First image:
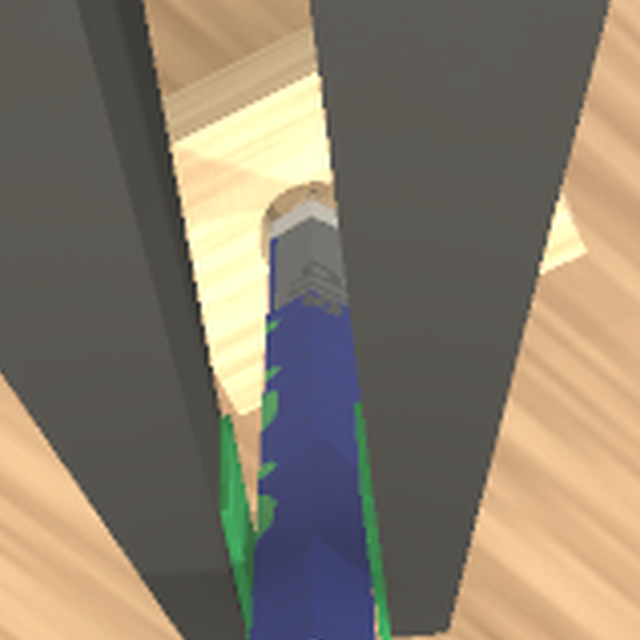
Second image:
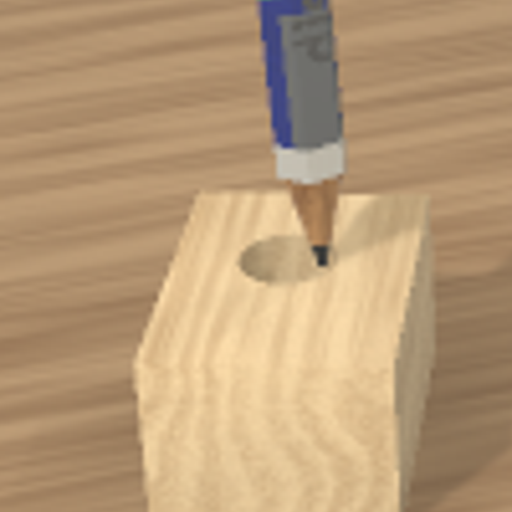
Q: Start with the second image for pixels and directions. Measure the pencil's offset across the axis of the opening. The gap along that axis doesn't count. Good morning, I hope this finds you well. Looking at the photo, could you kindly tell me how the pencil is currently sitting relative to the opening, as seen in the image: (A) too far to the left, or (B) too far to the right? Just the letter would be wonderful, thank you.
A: B
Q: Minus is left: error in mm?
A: 4.2 mm
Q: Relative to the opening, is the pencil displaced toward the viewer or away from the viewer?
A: Toward the viewer
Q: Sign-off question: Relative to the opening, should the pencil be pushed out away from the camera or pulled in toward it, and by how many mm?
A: Out away from the camera, 2.6 mm
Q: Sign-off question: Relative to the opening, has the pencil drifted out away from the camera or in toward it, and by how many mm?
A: In toward the camera, 2.6 mm
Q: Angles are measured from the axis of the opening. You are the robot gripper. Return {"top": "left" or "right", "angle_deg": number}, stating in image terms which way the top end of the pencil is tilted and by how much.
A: {"top": "left", "angle_deg": 2}
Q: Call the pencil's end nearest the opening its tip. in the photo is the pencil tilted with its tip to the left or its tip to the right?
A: right
